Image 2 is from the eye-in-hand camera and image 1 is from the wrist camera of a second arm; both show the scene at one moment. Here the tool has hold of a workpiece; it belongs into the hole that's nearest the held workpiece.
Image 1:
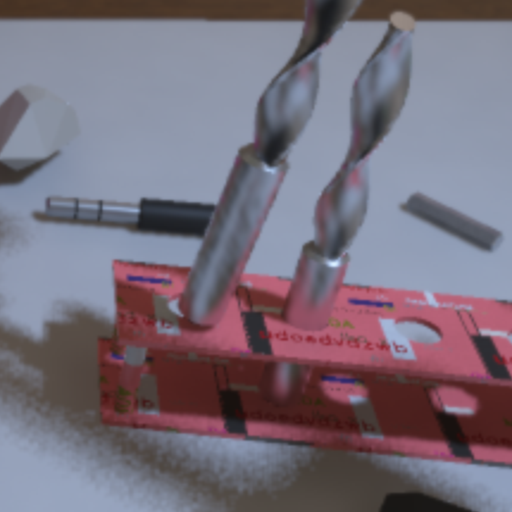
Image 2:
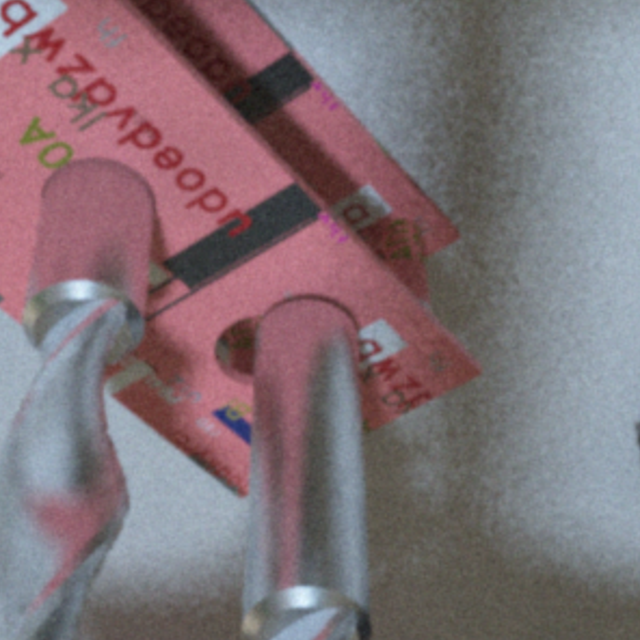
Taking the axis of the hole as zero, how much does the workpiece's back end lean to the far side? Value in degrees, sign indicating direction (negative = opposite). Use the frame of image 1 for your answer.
-1.4
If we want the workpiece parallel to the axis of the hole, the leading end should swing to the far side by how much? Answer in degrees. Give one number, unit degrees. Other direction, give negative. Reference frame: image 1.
-1.4
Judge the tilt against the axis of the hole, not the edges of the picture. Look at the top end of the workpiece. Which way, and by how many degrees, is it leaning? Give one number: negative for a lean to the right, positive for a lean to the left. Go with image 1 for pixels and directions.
-6.9°
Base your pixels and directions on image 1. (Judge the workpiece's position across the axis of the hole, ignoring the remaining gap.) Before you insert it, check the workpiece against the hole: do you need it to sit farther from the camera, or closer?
Farther
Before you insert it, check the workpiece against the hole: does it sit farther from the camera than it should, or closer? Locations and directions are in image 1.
Closer
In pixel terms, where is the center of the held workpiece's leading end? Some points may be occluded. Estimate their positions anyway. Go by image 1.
(198, 314)
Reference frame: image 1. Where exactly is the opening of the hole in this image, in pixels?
(191, 305)
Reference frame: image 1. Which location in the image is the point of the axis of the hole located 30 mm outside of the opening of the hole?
(218, 197)
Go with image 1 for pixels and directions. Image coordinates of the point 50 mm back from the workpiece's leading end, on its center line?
(276, 129)
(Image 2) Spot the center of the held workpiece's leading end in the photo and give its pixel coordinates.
(306, 335)
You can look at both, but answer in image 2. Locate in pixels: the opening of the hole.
(265, 352)
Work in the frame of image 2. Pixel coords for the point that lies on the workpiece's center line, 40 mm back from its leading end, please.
(307, 606)
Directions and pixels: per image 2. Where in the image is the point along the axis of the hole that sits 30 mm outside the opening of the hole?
(267, 565)
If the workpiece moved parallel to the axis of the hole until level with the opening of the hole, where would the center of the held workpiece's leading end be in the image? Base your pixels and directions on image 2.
(306, 323)
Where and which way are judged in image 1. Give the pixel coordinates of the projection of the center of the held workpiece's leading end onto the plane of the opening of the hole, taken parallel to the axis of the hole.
(196, 320)
